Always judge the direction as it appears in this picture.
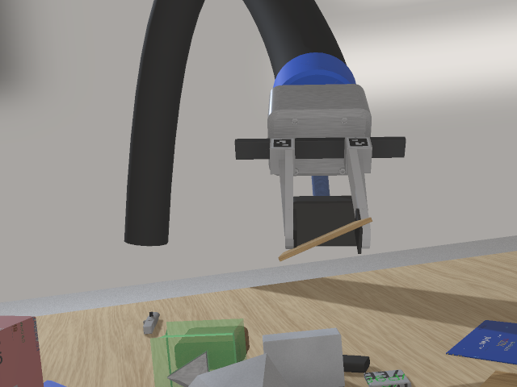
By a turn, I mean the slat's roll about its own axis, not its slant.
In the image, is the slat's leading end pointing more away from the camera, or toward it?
Toward

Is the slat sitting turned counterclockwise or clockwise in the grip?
Counterclockwise
